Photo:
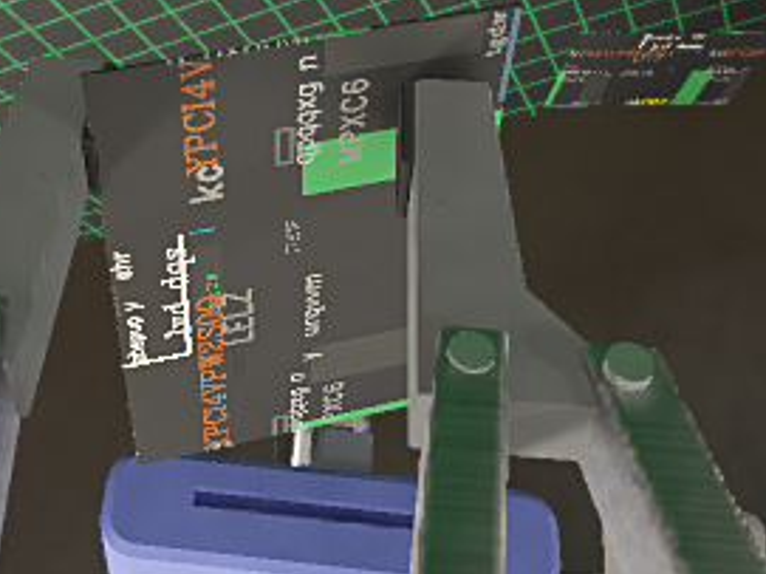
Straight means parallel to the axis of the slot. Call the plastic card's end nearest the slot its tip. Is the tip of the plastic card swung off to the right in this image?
Yes.

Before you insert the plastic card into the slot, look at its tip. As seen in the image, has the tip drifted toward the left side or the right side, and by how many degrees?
The right side, 5.6 degrees

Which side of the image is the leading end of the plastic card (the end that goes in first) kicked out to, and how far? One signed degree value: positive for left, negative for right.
-5.6°

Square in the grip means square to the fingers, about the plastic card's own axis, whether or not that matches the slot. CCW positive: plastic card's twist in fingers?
+19.1°

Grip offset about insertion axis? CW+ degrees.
-19.1°

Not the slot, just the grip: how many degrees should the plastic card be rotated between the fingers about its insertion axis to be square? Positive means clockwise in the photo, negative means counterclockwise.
19.1°

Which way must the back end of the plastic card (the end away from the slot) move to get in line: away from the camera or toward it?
Toward it

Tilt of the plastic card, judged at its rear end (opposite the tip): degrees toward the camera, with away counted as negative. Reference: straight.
-8.2°

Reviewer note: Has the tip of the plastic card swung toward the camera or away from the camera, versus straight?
The tip has swung 8.2° toward the camera.

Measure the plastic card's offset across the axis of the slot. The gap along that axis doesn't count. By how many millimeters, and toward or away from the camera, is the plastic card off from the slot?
1 mm away from the camera.

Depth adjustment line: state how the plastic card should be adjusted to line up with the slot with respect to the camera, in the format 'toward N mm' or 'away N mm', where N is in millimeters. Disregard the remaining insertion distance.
toward 1 mm

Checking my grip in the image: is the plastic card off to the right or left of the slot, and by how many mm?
Left, 12 mm

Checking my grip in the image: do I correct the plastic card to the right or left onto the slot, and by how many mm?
Right, 12 mm

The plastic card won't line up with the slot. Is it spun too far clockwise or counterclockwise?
It's spun 19.1° too far counterclockwise.
